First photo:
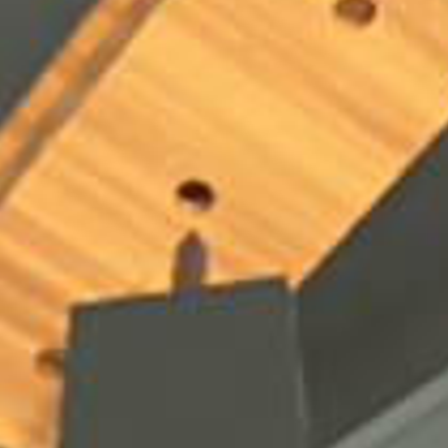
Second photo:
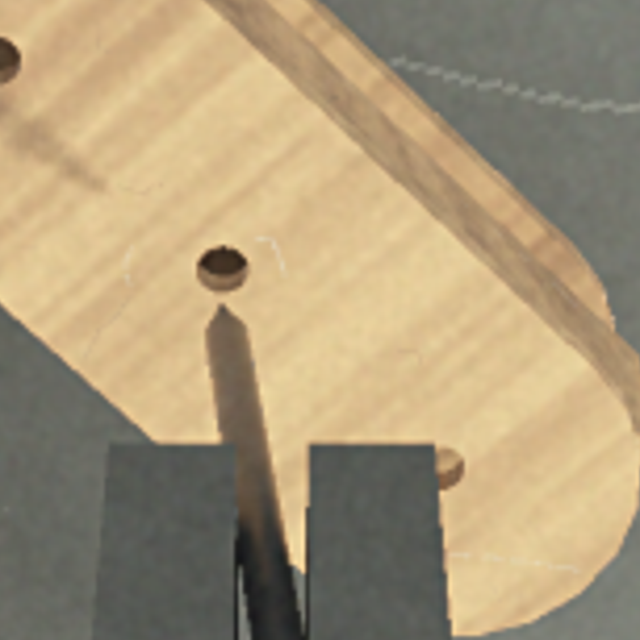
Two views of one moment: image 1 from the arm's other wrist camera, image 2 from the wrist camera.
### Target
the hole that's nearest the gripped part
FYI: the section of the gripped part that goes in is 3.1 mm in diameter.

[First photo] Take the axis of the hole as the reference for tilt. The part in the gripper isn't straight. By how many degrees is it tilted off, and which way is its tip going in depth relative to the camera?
4.8°, tip away from the camera
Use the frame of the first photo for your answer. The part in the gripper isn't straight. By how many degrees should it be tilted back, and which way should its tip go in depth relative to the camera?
4.8°, tip toward the camera
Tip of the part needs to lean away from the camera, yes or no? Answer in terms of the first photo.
No
